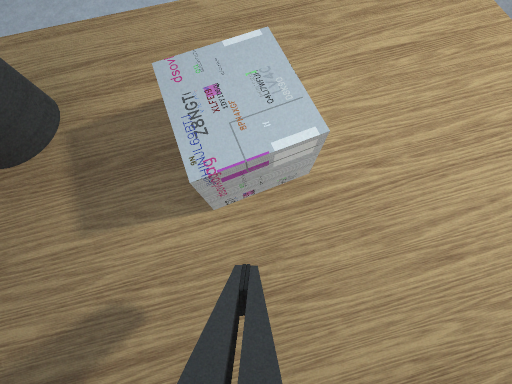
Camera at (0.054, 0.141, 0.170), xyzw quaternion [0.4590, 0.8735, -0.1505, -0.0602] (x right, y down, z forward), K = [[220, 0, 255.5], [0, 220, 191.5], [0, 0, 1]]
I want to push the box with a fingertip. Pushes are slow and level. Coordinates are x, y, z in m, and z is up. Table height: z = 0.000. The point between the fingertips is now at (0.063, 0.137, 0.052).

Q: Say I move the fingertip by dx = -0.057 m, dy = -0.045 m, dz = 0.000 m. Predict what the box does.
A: It slides along with almost no turn.

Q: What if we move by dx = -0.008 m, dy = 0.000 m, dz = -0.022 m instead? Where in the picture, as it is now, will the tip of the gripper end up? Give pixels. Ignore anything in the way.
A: (258, 263)

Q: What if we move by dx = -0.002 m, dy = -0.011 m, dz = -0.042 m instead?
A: (240, 261)
